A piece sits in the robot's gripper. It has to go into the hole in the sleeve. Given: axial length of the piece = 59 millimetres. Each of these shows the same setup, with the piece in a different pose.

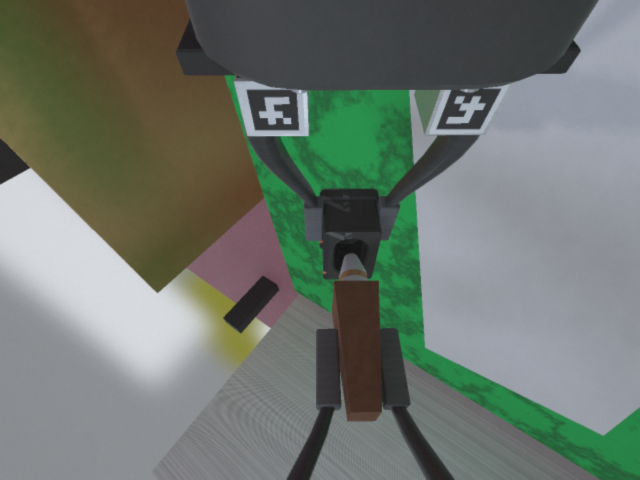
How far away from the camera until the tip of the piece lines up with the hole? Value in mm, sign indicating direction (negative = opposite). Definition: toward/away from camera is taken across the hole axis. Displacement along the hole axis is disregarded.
0.0
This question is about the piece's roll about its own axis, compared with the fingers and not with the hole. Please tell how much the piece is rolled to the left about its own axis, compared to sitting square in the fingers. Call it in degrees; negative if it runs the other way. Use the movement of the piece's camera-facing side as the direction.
0.0
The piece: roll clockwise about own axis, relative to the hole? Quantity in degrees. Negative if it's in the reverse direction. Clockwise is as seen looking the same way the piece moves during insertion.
0.0
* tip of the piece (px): [350, 261]
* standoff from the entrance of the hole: 1.9 mm

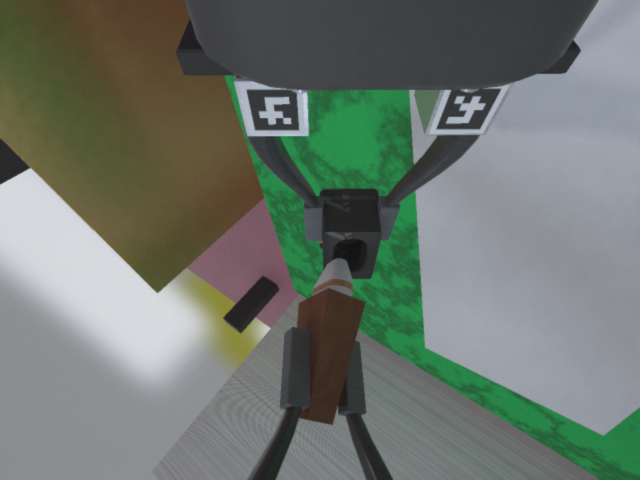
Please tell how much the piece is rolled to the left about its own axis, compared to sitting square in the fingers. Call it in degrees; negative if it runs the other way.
0.6
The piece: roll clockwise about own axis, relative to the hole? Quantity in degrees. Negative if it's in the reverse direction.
29.5
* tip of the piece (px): [336, 263]
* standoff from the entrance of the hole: 2.9 mm

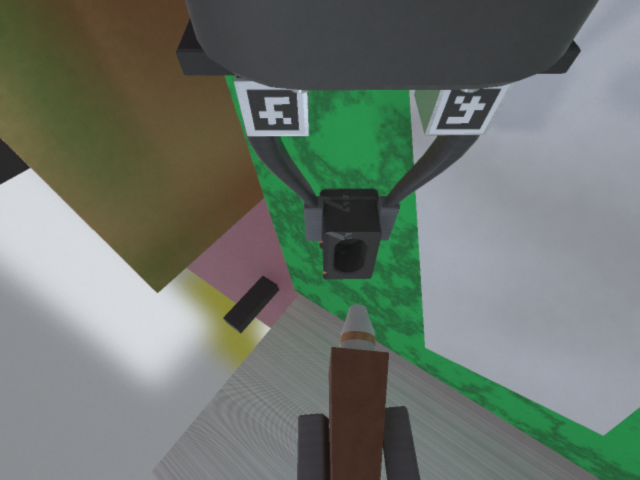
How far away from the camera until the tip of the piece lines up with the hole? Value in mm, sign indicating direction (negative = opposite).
9.4
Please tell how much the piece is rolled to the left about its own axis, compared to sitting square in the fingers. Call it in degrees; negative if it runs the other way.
-16.2
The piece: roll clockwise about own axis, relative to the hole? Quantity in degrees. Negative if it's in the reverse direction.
0.6
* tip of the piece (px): [357, 311]
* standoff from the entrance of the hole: 30.1 mm
